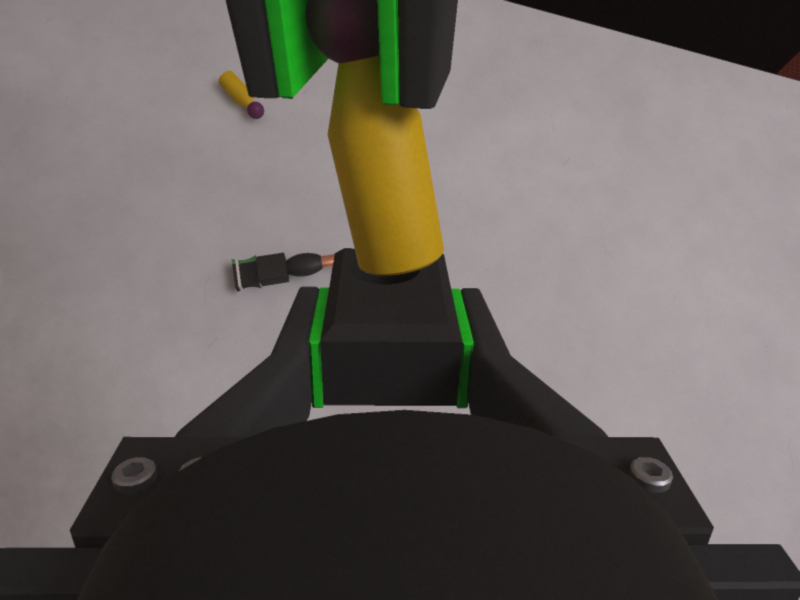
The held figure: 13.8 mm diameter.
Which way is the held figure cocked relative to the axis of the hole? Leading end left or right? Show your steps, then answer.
Leading end at (401, 259)
30 mm back along its center line: (360, 60)
If it were straight, that would be at (407, 57)
The difference has a component of 47.0 px left
At about 7.3 px/mm, that's 47.0 / 7.3 = 6.4 mm
Its back end leans asin(6.4 / 30) = 12° that way, so its leading end points right
Answer: right
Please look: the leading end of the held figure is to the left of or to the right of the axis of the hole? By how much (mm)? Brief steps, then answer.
Leading end at (401, 259), hole at (385, 267)
Gap along the axis ≈ 18.0 mm
Pushed straight in, it lands at (399, 352)
Its miss has a component of 15.4 px right
Scale that way ≈ 5.06 px/mm
Offset = 15.4 / 5.06 = 3.0 mm
Answer: right, 3.0 mm
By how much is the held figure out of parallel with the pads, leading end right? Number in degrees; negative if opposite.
+13
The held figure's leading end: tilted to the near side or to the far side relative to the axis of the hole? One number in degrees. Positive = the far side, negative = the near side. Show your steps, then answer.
If it were straight, the held figure would be seen about 65° from end-on
It's seen about 70° from end-on
Its back end leans 70 - 65 = 5° to the far side, so its leading end points to the near side
Answer: -5
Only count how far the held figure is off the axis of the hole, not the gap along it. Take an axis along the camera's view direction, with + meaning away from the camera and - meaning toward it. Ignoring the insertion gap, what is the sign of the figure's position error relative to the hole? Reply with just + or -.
-
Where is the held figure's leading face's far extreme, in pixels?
(402, 245)
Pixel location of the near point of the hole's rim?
(384, 284)
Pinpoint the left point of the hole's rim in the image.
(349, 267)
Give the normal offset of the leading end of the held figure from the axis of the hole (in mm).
33.3 mm
